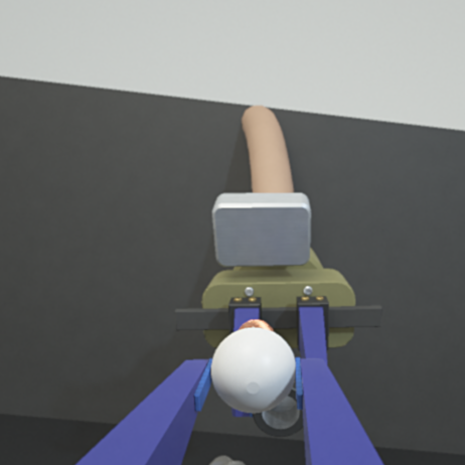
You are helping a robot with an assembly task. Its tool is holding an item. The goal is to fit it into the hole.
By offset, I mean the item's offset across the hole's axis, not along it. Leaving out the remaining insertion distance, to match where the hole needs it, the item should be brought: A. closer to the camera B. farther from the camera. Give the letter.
B

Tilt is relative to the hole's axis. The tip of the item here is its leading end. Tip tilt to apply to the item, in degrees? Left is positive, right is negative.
-2°

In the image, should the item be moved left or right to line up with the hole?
Right
